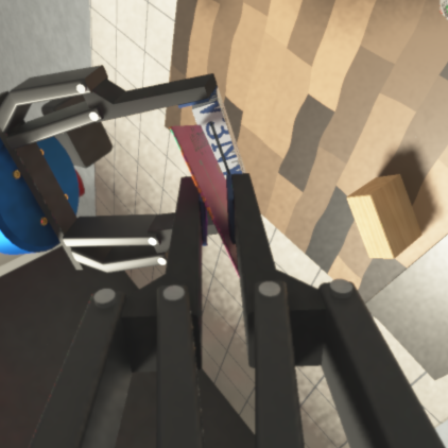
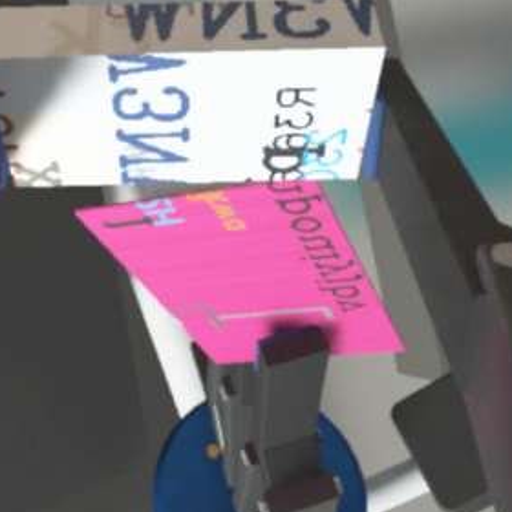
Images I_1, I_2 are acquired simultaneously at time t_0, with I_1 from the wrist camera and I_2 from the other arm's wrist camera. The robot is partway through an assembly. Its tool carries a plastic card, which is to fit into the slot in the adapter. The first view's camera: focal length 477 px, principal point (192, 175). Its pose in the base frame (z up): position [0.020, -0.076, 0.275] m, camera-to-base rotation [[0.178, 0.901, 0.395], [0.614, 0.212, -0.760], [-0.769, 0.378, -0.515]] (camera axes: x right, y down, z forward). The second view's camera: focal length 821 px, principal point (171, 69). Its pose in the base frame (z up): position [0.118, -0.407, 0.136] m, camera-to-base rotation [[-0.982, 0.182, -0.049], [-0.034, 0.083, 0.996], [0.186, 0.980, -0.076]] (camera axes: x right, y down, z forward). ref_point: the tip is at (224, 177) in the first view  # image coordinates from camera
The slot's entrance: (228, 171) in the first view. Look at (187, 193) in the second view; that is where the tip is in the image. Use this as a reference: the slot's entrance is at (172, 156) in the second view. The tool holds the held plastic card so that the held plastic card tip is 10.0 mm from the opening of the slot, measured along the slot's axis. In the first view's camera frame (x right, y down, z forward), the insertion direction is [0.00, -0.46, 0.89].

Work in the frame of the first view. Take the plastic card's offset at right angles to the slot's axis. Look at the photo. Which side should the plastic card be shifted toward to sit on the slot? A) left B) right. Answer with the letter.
B
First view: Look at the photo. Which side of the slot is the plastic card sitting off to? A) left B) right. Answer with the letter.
A
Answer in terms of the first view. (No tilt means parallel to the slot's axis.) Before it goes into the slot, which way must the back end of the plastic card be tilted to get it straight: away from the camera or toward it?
The back end must be tilted 22° away from the camera.
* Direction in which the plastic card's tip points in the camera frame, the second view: [-0.40, -0.63, -0.67]
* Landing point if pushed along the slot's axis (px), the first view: (222, 168)
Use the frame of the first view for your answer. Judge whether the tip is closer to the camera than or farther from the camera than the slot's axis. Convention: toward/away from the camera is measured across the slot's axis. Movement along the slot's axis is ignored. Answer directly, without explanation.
Closer
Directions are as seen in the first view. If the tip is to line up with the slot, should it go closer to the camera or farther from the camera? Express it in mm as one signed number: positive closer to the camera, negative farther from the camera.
-2.3
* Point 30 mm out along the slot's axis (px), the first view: (232, 203)
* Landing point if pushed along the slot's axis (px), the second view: (186, 164)
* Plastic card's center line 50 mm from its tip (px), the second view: (265, 299)
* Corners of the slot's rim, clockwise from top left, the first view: (209, 123), (213, 122), (245, 215), (242, 216)
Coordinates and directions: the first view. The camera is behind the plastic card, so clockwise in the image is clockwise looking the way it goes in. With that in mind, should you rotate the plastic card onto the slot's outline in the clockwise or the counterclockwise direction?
Rotate it in the clockwise direction.
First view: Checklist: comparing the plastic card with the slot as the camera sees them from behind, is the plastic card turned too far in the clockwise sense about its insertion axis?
No
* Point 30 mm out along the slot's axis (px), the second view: (176, 238)
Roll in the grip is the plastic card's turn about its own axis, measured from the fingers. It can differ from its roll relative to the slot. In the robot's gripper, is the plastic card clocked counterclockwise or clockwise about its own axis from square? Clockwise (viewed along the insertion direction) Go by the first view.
Counterclockwise
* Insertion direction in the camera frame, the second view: [-0.03, -0.70, -0.72]
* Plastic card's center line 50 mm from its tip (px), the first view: (217, 193)
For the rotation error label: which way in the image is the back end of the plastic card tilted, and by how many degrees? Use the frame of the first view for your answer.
Left, 3°
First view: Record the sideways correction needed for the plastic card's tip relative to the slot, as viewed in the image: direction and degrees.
Left, 3°
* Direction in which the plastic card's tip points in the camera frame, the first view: [0.11, -0.11, 0.99]
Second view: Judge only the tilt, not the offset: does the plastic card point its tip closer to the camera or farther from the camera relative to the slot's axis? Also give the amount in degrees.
Closer, 1°
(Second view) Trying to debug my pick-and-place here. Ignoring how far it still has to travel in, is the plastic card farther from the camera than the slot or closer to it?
Closer
